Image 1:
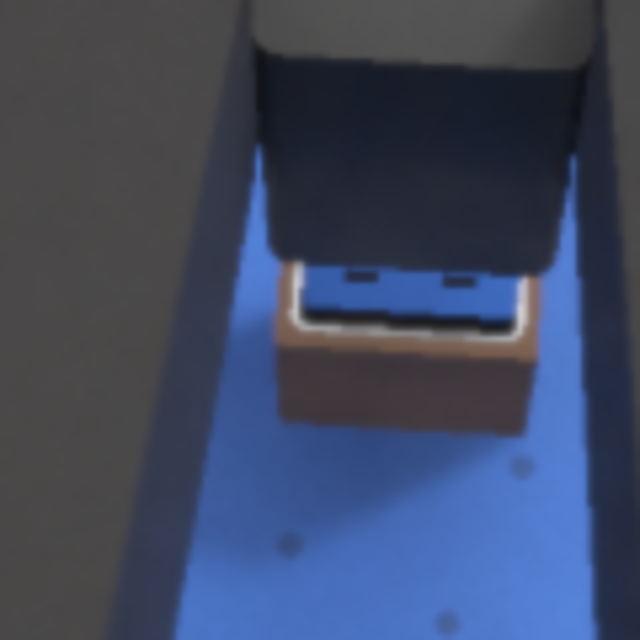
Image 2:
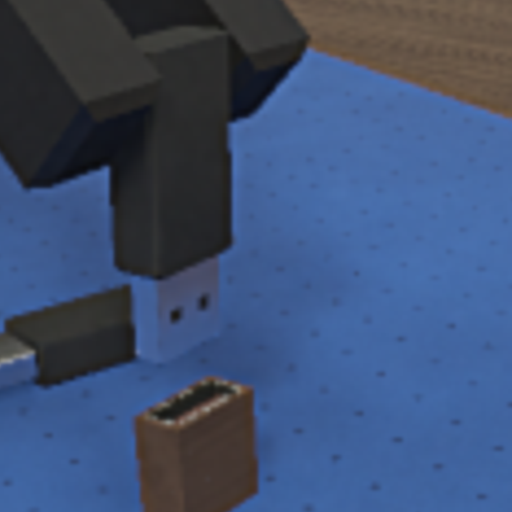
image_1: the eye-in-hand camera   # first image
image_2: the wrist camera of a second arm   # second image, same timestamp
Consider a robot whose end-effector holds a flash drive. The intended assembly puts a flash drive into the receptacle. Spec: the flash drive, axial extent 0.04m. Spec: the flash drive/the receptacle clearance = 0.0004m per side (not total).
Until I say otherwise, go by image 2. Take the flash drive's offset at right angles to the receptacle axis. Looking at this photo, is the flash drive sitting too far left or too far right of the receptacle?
It's sitting too far left.

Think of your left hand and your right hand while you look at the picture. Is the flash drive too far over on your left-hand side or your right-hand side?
It's too far over on the left-hand side.

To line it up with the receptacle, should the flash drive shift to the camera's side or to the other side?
the camera's side

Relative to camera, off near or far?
Far

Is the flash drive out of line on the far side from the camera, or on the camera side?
On the far side from the camera, 1.2 mm.
